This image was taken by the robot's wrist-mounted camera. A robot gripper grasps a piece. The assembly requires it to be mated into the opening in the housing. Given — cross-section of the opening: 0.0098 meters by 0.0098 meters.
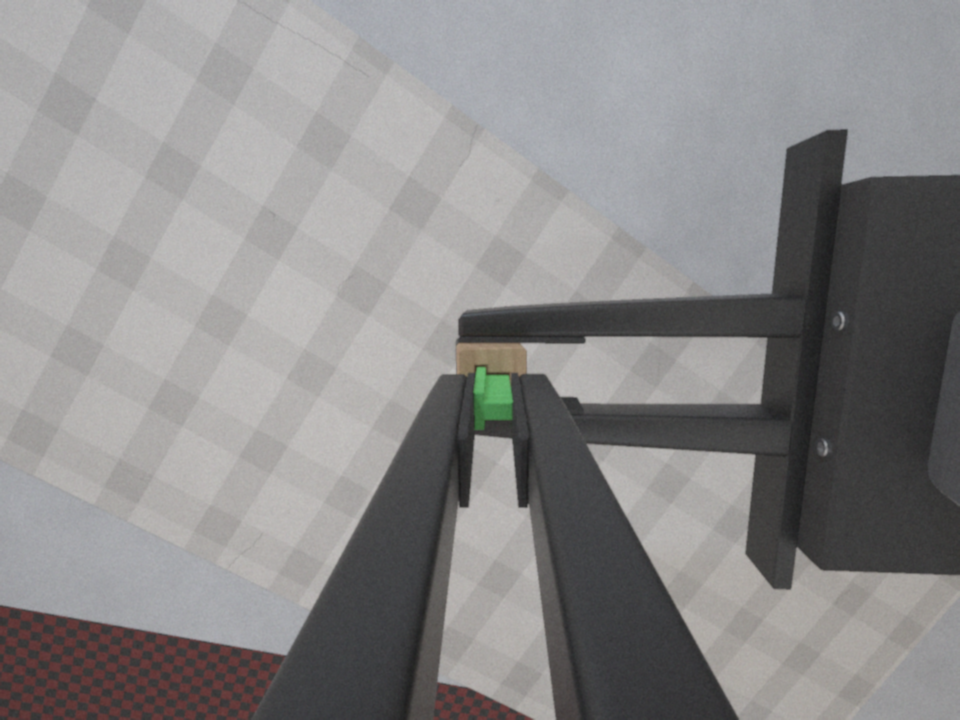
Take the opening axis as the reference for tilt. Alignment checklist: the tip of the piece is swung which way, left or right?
right
